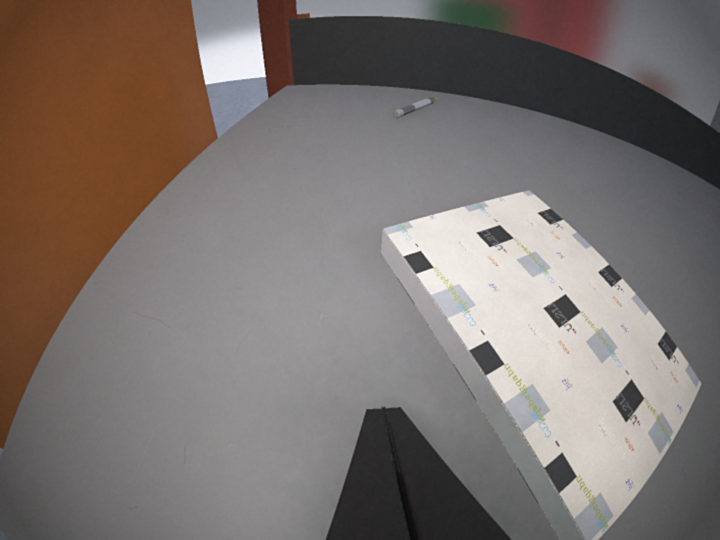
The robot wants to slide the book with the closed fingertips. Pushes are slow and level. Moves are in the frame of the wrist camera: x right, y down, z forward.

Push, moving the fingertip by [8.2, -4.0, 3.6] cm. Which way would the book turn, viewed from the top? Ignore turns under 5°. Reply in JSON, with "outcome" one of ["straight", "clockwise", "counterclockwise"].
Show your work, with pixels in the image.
The push goes from [383, 419] to [531, 302].
In the image, it goes mostly right.
The center of mass is at [561, 324]. Projected to the push's height, it's at [565, 319].
The push's line passes above the center of mass.
Pushing right, above the center of mass, turns it clockwise.
Answer: {"outcome": "clockwise"}

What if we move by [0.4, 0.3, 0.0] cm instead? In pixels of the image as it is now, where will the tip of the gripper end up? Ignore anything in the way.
[394, 426]

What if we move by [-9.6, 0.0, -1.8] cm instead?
[141, 415]

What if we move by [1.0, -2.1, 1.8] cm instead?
[403, 355]
